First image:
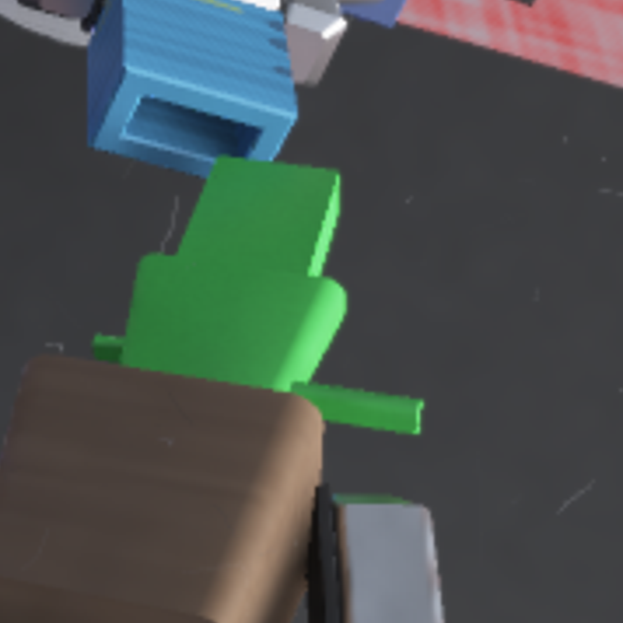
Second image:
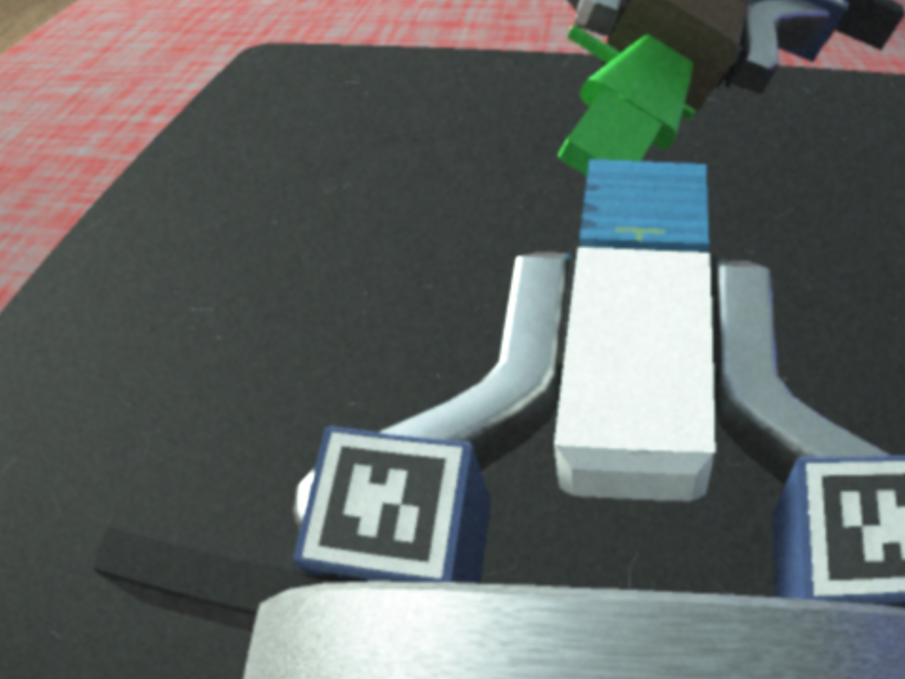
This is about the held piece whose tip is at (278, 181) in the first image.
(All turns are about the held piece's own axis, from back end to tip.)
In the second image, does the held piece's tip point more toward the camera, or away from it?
toward

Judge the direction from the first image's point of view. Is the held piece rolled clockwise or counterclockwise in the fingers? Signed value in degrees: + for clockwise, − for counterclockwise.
-4
